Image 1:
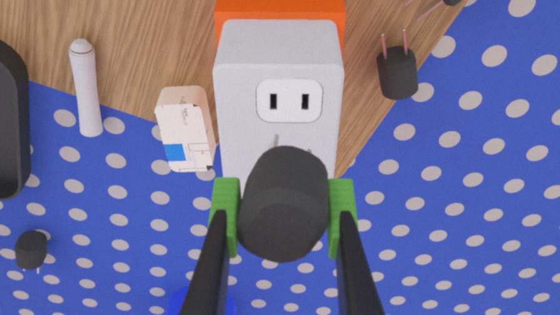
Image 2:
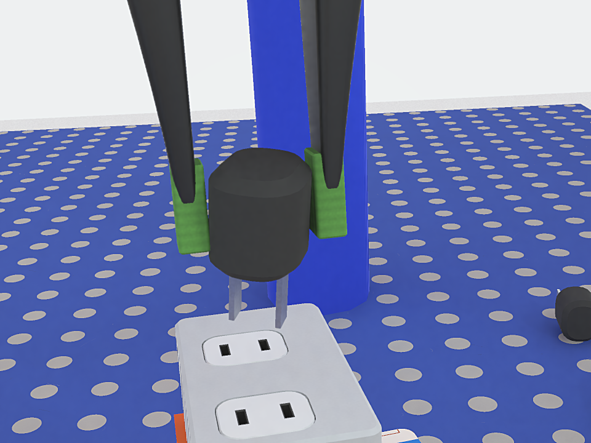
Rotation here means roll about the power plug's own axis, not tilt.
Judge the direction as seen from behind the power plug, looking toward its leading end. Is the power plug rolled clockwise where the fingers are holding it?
Yes

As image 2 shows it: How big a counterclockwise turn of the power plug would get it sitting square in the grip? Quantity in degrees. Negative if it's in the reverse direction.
26

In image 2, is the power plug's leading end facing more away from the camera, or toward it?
Away

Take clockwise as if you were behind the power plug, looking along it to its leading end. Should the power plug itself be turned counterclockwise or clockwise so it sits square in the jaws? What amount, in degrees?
Counterclockwise, 26°
